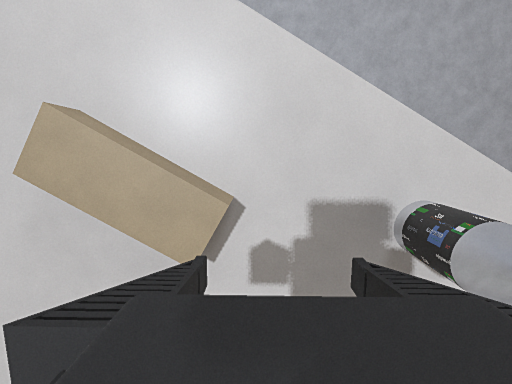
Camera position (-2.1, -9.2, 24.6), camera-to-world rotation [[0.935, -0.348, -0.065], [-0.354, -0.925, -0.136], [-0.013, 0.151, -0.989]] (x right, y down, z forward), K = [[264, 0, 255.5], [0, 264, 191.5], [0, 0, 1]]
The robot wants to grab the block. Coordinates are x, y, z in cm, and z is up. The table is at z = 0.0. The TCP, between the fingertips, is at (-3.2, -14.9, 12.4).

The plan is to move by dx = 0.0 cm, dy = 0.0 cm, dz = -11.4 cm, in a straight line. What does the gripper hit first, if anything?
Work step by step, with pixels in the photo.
Path of the gripper's tip: (278, 271) to (269, 215)
Height above the table: 12.4 cm to 1.0 cm
After 8.4 cm, a finger hits the block at (221, 215).
Answer: The block

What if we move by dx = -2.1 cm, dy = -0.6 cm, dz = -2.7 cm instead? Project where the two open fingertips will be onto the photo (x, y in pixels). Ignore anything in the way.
(186, 271) and (304, 272)

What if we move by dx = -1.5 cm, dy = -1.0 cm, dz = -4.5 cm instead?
(204, 261) and (310, 262)
